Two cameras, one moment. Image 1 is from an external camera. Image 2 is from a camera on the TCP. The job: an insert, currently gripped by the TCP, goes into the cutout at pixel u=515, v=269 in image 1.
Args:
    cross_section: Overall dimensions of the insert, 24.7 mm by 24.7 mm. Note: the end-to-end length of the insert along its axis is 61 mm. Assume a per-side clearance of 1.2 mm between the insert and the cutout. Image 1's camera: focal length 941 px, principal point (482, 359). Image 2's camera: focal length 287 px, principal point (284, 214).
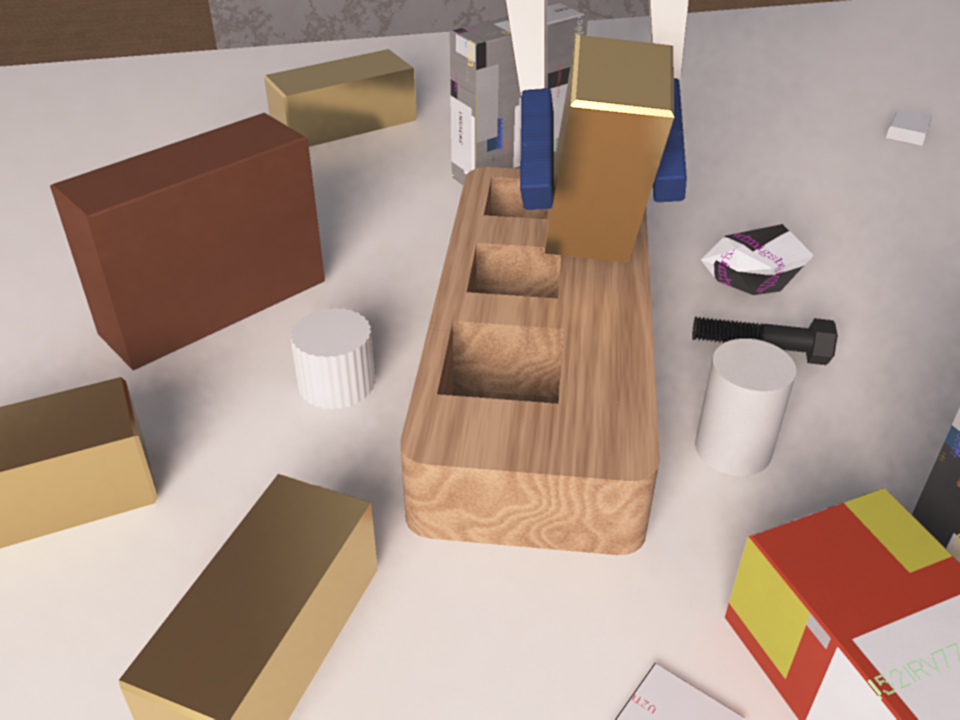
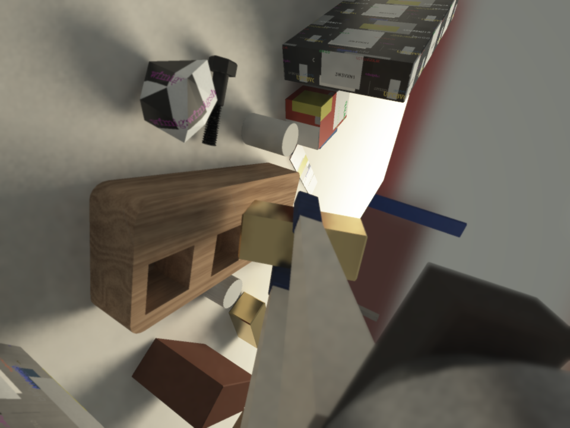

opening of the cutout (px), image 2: (228, 248)

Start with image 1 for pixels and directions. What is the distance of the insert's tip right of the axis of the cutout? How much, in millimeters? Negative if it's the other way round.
20.9
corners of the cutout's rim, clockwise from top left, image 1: (476, 242), (561, 248), (557, 298), (466, 292)
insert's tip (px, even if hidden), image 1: (587, 227)

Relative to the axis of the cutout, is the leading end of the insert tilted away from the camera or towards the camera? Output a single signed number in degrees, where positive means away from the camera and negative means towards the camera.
20

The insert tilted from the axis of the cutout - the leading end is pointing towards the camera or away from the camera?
away
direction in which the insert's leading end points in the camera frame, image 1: [-0.05, 0.50, 0.86]
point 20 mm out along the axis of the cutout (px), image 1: (517, 212)

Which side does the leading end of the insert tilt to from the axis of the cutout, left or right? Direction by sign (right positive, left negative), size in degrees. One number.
-4

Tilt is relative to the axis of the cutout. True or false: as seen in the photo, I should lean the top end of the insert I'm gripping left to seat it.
True
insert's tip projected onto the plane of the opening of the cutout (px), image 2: (227, 219)
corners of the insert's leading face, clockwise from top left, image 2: (252, 201), (248, 238), (238, 256), (241, 214)
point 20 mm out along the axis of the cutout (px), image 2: (256, 262)
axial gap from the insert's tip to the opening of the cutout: 12.5 mm
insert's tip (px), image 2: (245, 227)
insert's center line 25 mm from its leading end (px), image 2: (291, 236)
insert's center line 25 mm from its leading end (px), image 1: (601, 170)

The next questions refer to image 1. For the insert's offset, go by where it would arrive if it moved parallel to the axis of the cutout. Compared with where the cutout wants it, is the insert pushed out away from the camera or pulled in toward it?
Pushed out
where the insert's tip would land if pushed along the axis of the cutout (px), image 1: (584, 262)

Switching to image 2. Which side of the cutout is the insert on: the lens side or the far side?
the lens side

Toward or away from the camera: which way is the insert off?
Toward the camera
